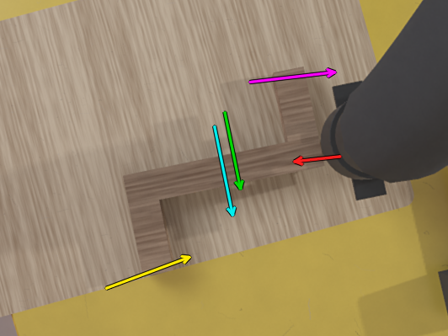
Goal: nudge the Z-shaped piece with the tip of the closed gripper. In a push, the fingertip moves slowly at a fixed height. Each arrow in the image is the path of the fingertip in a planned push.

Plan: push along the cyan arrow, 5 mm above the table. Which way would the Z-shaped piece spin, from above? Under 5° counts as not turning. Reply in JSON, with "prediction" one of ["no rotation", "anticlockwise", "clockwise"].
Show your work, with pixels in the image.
The push goes from (214, 126) to (232, 214).
In the image, it goes mostly down.
The center of mass is at (223, 171).
The push's line passes through the center of mass.
Pushing down, through the center of mass, slides it with almost no turn.
Answer: {"prediction": "no rotation"}
